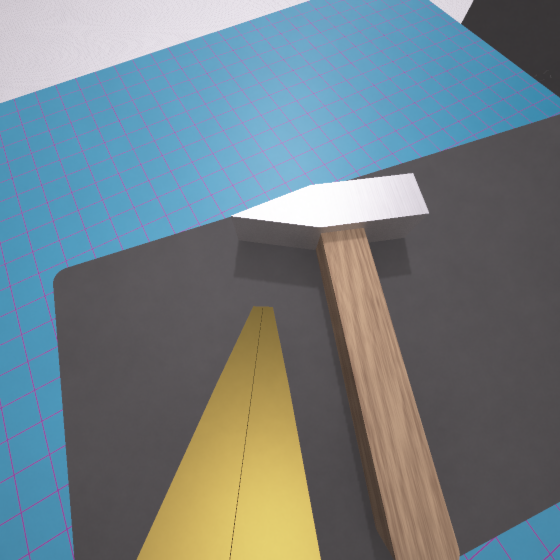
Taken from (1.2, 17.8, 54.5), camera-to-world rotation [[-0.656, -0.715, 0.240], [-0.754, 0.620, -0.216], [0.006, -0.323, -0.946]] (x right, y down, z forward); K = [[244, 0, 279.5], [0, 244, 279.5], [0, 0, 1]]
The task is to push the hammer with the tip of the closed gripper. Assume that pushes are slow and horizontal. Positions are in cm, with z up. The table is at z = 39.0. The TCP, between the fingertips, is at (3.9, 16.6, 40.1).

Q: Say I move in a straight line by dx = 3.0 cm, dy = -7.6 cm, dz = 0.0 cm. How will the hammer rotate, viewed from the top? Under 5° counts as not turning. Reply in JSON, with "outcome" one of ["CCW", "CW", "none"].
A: {"outcome": "CW"}
